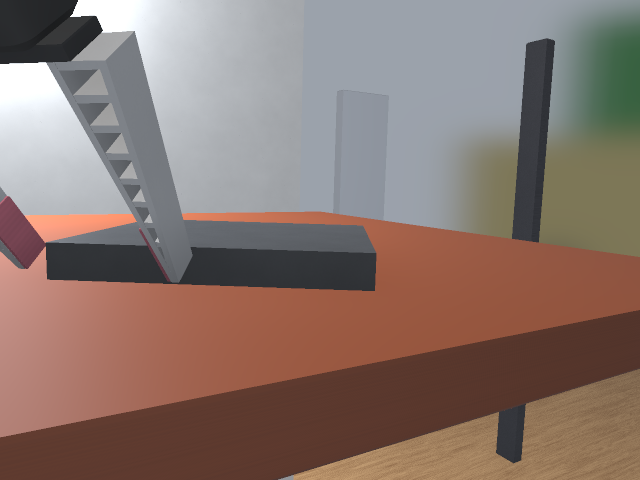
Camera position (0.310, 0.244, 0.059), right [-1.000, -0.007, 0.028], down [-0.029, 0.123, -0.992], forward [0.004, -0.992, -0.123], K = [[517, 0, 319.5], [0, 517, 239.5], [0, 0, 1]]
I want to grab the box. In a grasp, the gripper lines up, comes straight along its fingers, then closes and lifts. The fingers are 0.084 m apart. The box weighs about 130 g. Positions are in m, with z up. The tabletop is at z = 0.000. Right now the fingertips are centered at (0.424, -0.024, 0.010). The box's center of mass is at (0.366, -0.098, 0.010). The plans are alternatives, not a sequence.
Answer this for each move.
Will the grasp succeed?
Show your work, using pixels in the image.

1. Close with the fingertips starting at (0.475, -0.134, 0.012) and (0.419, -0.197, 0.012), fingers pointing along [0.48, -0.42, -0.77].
Open fingertips: (98, 233) and (194, 226)
Their height above the table: 0.012 m
Way in: clear.
The fingers overlap it by 0.018 m from their tips.
They meet a corner or a slope.
That's too steep for friction to hold.
Answer: No.

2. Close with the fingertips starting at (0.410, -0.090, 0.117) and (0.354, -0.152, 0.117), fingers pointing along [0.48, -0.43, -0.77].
Open fingertips: (165, 77) and (266, 95)
Their height above the table: 0.117 m
Way in: clear.
Between the pads: nothing. They close 0.120 m short of it.
Answer: No.
